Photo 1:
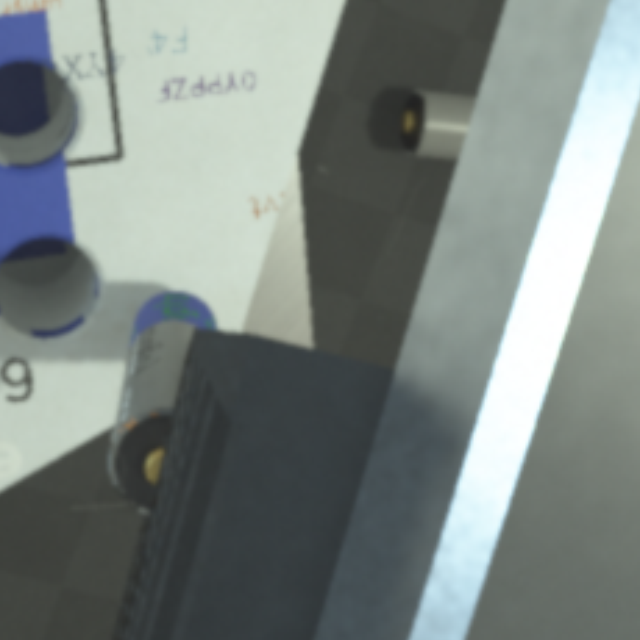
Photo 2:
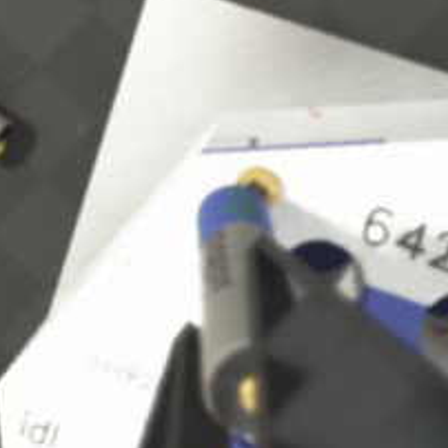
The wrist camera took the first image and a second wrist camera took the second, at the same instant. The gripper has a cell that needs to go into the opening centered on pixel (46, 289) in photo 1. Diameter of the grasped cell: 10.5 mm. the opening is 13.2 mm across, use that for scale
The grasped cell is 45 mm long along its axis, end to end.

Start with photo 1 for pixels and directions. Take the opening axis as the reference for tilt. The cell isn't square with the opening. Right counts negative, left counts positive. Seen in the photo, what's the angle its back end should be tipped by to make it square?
-9°
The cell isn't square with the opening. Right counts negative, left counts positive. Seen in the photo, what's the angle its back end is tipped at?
9°
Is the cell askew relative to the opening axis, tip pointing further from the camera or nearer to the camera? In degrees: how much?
6 deg further
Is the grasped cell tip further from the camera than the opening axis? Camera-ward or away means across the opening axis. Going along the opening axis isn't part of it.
Yes
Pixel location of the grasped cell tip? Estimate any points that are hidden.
(175, 330)
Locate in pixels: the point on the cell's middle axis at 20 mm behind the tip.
(172, 381)
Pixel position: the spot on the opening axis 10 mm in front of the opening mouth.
(52, 313)
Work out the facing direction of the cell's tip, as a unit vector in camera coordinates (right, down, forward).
[0.00, -0.17, 0.99]
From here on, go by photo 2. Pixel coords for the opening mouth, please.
(318, 285)
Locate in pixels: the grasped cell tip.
(232, 218)
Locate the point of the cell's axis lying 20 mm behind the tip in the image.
(241, 280)
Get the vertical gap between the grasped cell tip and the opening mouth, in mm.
4.1
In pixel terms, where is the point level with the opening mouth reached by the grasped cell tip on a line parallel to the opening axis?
(234, 210)
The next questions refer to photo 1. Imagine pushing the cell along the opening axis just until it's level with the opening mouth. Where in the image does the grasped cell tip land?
(170, 320)
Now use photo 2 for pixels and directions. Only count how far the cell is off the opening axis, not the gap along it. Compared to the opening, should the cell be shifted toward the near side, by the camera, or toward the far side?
Toward the far side, 8.8 mm.
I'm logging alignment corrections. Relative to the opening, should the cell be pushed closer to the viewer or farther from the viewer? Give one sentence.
It should be pushed farther from the viewer.
